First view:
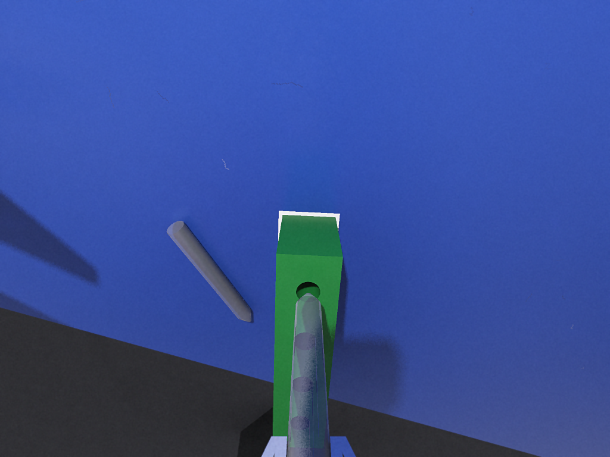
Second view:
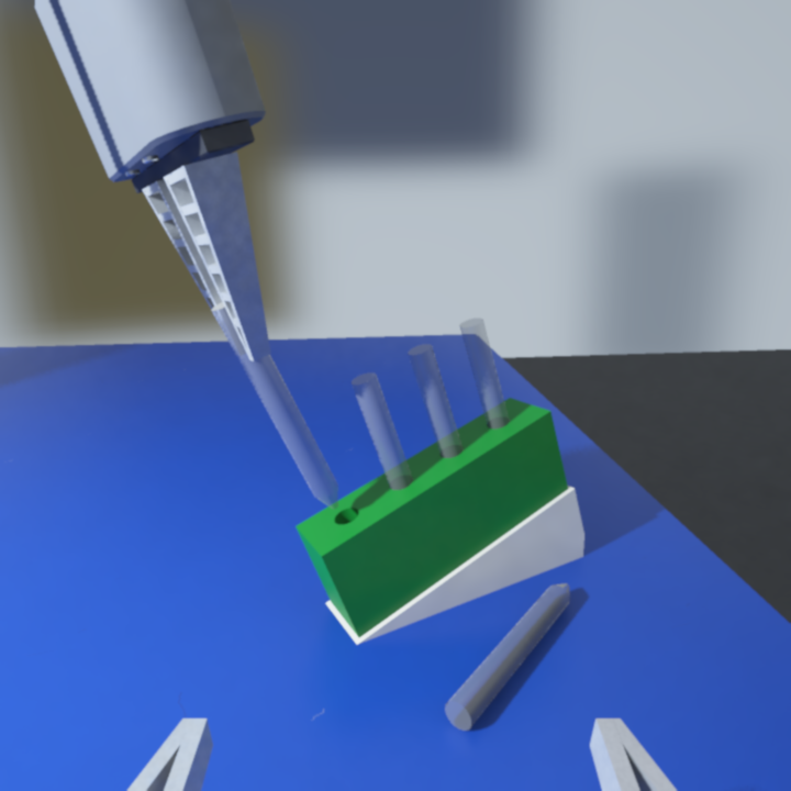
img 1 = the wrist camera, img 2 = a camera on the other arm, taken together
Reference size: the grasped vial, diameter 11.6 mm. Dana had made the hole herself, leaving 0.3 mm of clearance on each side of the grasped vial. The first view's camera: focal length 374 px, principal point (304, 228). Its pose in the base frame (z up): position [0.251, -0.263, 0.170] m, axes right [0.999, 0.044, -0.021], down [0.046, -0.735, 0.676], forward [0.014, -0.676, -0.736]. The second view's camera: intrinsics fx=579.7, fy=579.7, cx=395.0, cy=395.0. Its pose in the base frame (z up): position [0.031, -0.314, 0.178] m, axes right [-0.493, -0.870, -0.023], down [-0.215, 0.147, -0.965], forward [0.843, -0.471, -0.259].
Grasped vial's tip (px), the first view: (308, 295)
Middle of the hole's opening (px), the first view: (308, 292)
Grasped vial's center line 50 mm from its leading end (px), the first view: (308, 366)
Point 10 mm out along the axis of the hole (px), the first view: (308, 304)
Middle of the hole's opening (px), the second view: (346, 516)
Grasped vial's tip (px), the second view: (335, 506)
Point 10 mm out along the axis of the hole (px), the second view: (339, 498)
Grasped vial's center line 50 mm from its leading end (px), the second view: (287, 417)
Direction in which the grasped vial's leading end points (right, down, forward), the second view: [0.36, 0.83, 0.43]
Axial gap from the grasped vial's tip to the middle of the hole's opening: 7.5 mm
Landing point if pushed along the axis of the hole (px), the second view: (340, 519)
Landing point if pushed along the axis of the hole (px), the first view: (308, 286)

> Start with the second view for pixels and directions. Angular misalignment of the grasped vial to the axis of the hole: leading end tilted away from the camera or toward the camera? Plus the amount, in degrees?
Away, 1.3°

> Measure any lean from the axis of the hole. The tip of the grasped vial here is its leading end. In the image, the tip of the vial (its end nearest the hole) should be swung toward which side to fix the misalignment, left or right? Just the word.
left

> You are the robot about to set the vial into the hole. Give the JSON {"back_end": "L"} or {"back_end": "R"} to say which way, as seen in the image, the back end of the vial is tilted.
{"back_end": "L"}

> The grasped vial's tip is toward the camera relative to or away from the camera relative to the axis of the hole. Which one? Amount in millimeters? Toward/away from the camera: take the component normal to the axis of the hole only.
Toward, 0.8 mm

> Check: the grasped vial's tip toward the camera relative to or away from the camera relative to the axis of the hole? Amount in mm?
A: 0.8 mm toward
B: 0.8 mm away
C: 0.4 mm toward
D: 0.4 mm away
A

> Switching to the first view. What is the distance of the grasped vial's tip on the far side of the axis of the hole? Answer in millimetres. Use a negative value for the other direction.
-3.2

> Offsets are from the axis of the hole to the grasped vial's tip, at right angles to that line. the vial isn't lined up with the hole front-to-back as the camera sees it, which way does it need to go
back, away from the camera
